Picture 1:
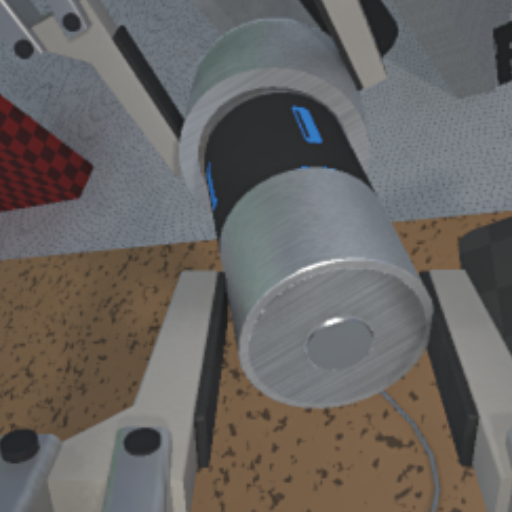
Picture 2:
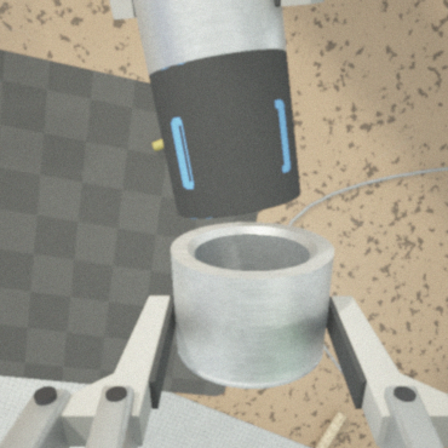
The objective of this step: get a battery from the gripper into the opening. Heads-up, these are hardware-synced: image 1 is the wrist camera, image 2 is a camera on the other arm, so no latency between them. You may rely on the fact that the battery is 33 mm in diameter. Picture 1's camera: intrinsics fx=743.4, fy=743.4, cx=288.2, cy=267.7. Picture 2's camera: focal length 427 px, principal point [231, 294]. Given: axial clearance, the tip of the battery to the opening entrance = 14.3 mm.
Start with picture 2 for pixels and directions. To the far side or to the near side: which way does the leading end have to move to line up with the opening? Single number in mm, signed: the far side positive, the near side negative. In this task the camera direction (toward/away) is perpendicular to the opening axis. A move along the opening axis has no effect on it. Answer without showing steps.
7

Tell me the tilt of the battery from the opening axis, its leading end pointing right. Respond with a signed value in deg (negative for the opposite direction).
9

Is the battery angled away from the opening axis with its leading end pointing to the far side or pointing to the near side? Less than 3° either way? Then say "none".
Near side

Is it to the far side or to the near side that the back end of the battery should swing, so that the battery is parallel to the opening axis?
Near side
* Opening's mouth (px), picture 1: [274, 158]
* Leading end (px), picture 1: [276, 159]
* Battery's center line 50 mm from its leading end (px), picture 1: [323, 298]
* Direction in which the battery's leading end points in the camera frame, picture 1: [-0.18, -0.60, 0.78]
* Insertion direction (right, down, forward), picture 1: [0.00, -0.61, 0.79]
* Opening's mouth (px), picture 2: [251, 245]
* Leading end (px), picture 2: [238, 203]
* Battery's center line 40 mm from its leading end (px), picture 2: [212, 31]
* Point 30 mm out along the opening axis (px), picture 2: [254, 138]
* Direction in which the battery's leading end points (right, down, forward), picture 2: [0.16, 0.92, 0.37]
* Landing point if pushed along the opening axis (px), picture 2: [238, 253]
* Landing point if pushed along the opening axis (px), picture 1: [276, 130]
